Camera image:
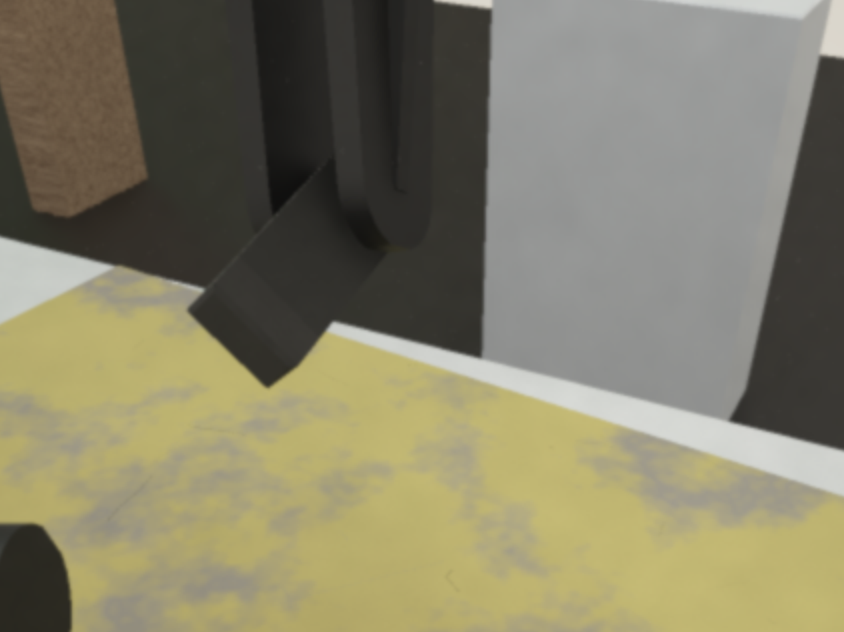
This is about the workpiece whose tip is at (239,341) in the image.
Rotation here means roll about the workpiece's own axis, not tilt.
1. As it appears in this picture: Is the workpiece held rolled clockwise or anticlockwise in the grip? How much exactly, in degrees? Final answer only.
24 degrees anticlockwise
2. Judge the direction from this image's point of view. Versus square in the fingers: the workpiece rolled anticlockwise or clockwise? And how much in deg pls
24 degrees anticlockwise
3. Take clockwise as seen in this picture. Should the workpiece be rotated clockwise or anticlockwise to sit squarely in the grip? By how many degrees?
24 degrees clockwise
